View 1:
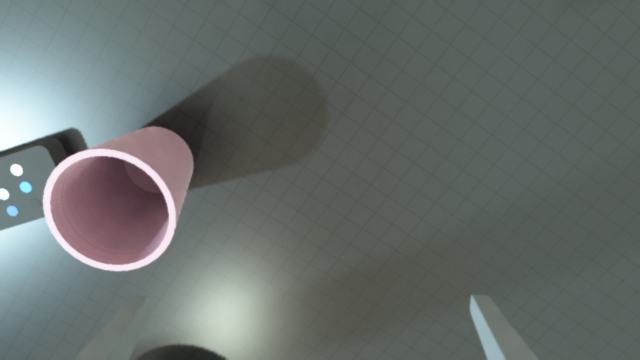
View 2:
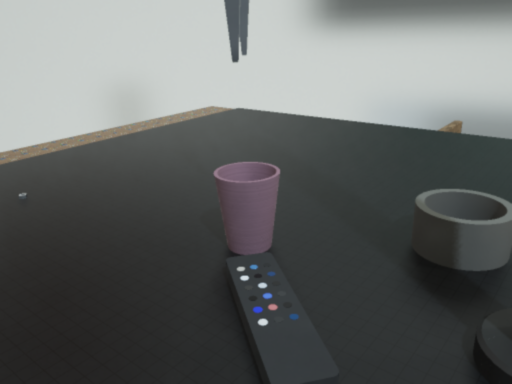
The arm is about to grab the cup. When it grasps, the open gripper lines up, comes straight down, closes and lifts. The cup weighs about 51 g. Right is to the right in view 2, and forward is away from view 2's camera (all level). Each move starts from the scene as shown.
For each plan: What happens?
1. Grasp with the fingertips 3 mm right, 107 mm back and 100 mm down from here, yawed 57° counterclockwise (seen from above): The fingers miss it, and close on air.
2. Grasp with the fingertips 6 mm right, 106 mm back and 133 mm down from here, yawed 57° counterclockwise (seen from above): It's held firmly, and lifts cleanly.
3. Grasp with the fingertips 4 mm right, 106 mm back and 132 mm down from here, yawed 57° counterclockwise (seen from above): It's held firmly, and lifts cleanly.
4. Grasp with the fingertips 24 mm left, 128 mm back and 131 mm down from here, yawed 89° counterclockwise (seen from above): A finger hits the cup on the way in.
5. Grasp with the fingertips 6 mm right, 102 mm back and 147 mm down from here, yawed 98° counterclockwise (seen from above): It's held firmly, and lifts cleanly.
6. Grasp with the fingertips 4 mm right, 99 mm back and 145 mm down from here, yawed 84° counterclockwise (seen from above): It's held firmly, and lifts cleanly.
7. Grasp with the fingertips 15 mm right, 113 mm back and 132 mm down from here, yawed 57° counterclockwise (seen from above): It's held firmly, and lifts cleanly.
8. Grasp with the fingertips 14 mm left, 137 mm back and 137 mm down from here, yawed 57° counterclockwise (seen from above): A finger catches its edge, and pushes it aside.
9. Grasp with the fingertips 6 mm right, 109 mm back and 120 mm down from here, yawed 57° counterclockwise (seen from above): It's held firmly, and lifts cleanly.
